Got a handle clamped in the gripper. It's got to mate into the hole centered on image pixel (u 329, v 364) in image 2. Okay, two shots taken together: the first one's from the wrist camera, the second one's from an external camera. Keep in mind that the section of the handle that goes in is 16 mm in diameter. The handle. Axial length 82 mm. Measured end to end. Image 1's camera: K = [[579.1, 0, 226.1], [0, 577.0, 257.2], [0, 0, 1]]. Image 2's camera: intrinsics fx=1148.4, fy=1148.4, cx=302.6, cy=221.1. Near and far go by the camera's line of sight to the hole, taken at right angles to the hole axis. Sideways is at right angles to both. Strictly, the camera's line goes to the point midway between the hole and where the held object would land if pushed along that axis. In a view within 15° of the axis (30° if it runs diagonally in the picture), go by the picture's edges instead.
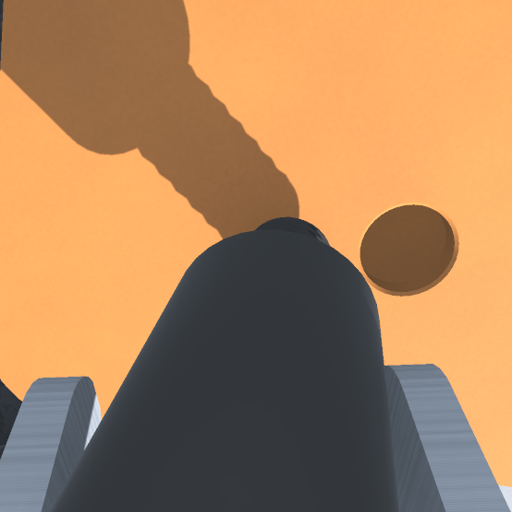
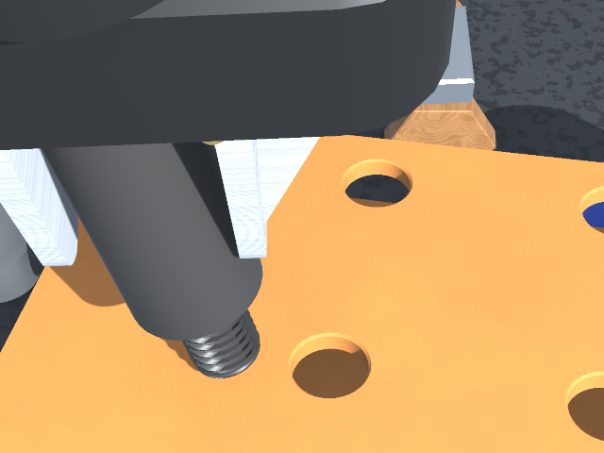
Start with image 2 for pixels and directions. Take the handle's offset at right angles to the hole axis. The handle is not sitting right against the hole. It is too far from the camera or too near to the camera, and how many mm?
Too far from the camera, by 3 mm.

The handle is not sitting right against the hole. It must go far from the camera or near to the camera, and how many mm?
Near to the camera, by 3 mm.

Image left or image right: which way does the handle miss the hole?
Image left

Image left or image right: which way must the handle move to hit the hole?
Image right

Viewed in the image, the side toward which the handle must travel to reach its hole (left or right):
Right

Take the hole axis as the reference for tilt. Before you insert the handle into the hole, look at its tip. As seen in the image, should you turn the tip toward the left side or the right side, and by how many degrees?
The left side, 11 degrees
